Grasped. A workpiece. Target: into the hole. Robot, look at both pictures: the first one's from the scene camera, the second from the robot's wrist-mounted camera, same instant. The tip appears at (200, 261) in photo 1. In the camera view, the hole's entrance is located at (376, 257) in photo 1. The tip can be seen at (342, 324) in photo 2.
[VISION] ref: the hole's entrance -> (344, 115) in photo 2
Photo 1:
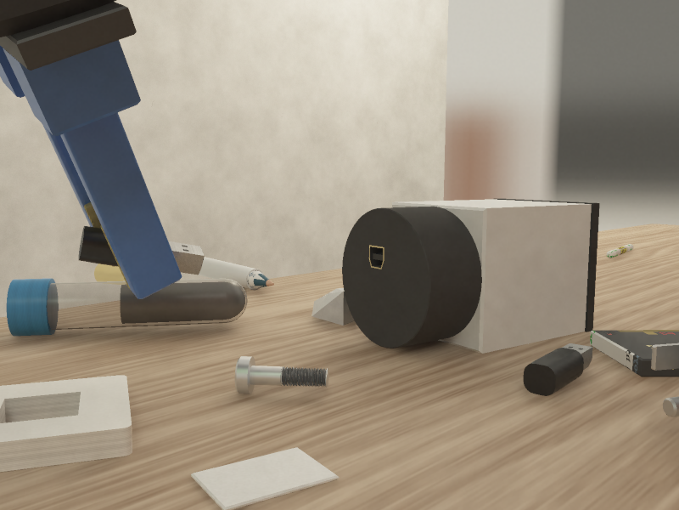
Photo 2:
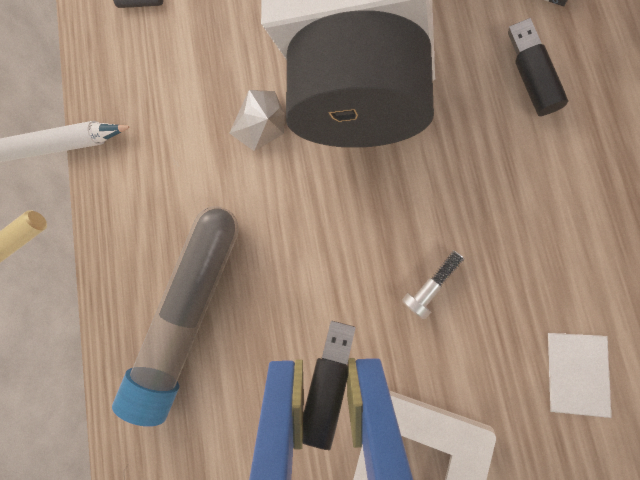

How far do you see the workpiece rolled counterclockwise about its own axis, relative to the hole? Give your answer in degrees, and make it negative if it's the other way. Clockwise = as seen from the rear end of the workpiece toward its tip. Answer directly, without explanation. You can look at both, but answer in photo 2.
-17
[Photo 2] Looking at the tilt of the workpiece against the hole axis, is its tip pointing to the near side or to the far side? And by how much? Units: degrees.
9° to the far side
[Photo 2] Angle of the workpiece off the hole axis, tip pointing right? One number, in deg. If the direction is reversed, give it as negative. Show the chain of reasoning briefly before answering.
Tip at (342, 324)
30 mm back along its center line: (319, 421)
If it were straight, that would be at (343, 421)
The difference has a component of 23.4 px left
At about 3.24 px/mm, that's 23.4 / 3.24 = 7.2 mm
Its rear end leans asin(7.2 / 30) = 14° that way, so its tip points right
=> 14
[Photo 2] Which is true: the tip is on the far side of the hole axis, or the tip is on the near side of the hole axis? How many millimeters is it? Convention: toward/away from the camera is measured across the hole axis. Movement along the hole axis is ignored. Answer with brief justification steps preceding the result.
Photo 2: tip at (342, 324), hole at (344, 115)
Photo 1: tip at (200, 261), hole at (376, 257)
Let g be the gap along the axis, d the offset away from photo 2's camera, and s the offset to the right in photo 2
s ≈ -1.1 mm
In photo 2 it looks 64.8 mm out along the axis: 0.92 g + 0.4 d = 64.8
In photo 1 it looks -3.7 mm across the axis (down is positive): 0.92 d + 0.39 s = -3.7
Solving: g = 72.0 mm, d = -3.6 mm
=> 3.6 mm to the near side
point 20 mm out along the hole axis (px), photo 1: (333, 261)
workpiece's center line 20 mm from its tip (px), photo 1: (137, 251)
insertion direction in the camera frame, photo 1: [0.82, -0.07, 0.57]
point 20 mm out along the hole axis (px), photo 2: (344, 170)
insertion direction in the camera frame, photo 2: [0.00, -0.99, 0.14]
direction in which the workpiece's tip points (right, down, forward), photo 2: [0.25, -0.93, 0.27]
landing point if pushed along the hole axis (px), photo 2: (341, 111)
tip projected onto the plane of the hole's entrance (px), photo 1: (376, 247)
